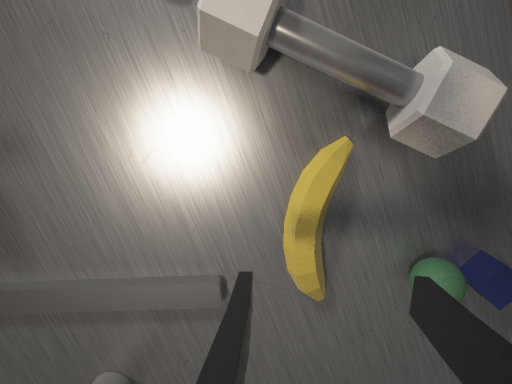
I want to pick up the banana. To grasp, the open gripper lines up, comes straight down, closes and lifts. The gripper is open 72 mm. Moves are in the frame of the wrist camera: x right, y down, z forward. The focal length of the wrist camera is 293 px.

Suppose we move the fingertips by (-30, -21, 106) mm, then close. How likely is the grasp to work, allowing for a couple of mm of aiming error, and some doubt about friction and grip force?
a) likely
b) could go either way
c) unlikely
c
